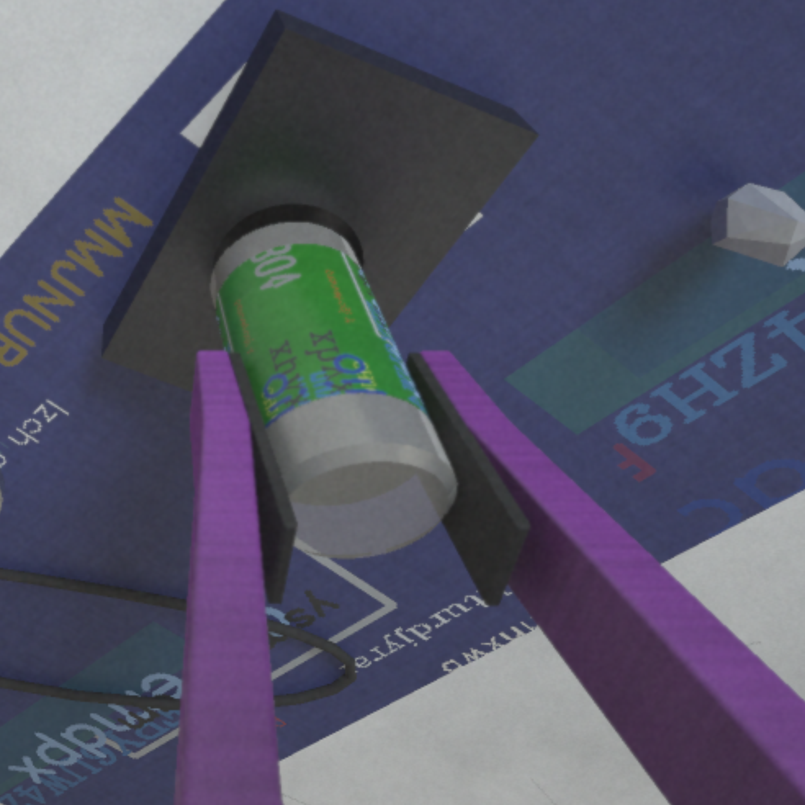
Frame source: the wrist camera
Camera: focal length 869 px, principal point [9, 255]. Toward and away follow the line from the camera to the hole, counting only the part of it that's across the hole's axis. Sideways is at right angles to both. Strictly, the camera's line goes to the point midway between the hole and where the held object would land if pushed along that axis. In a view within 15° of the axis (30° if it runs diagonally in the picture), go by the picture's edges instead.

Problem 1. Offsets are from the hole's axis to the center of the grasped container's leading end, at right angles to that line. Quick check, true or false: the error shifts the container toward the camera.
True

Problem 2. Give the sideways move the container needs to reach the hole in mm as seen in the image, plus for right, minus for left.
+1.6 mm

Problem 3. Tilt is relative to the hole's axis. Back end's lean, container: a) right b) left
a

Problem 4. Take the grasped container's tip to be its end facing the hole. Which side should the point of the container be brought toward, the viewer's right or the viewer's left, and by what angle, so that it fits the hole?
The viewer's right, 3°

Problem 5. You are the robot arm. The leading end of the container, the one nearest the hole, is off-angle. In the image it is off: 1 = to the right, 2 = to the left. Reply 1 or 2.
2

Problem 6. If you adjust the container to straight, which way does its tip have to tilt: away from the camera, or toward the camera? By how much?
Away from the camera, 9 degrees

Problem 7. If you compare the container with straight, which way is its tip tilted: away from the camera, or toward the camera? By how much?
Toward the camera, 9 degrees

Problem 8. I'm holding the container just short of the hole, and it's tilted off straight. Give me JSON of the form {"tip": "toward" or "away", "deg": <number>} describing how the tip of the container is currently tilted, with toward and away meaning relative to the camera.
{"tip": "toward", "deg": 9}
